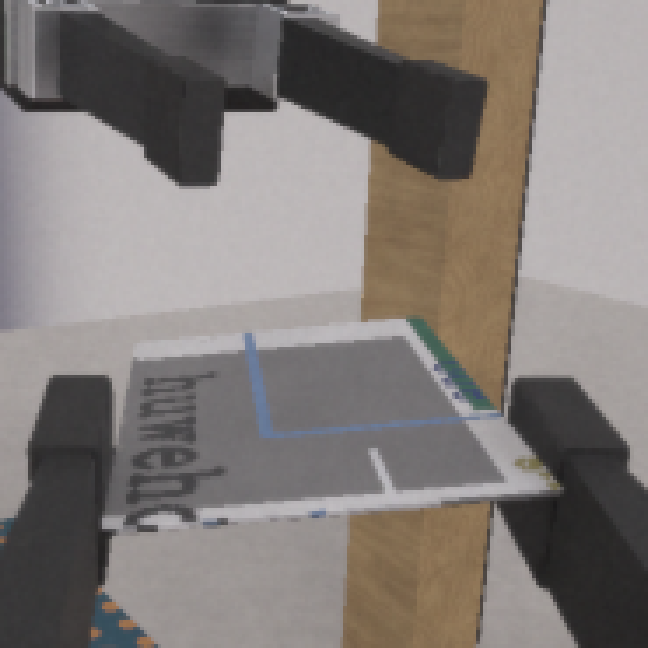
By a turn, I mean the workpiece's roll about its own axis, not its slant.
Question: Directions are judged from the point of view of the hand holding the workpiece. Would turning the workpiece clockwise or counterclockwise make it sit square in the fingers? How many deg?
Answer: Clockwise, 6°
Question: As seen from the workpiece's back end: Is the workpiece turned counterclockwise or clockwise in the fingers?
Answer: Counterclockwise
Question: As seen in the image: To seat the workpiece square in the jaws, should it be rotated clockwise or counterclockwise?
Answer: Clockwise
